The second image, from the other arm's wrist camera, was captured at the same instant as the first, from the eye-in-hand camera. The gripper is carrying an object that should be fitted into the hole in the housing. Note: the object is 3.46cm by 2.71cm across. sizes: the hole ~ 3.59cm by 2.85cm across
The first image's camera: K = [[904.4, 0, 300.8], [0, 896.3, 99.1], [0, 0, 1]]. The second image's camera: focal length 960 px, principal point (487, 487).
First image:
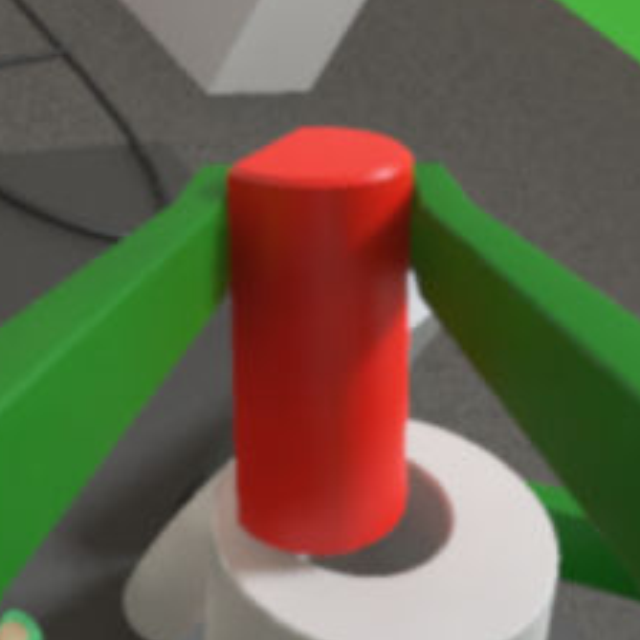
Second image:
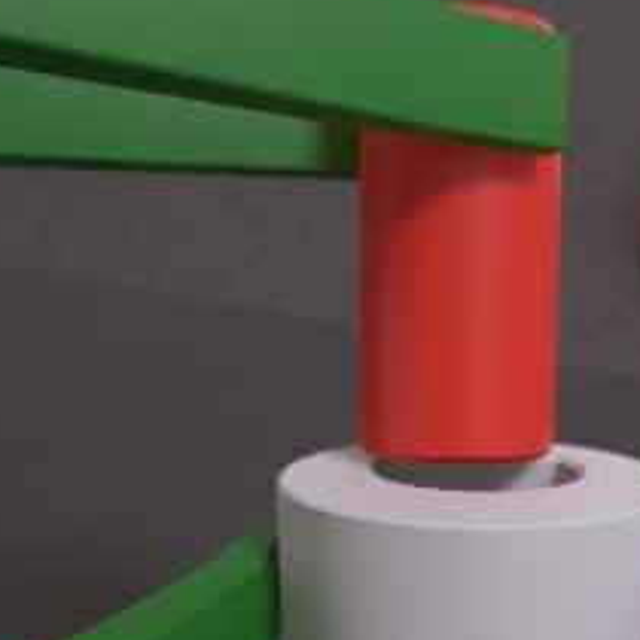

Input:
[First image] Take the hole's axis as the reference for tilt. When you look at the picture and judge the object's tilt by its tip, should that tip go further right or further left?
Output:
The tip should go further left.

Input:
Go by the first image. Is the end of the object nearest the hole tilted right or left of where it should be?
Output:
right

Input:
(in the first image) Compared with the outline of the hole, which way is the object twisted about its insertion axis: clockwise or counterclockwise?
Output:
It's twisted counterclockwise.

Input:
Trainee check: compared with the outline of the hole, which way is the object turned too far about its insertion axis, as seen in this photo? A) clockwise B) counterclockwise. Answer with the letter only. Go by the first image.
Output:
B

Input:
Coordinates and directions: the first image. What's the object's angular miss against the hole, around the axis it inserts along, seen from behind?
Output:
4 degrees counterclockwise

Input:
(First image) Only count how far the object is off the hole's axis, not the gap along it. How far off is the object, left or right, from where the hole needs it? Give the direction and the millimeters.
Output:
8 mm left

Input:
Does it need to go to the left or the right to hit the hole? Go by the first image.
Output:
right

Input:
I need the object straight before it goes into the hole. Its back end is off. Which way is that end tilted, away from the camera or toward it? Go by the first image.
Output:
Away from the camera.

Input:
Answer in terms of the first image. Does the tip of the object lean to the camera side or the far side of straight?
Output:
It leans to the camera side, by 2°.

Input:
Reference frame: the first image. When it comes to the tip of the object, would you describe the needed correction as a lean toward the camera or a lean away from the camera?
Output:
Away
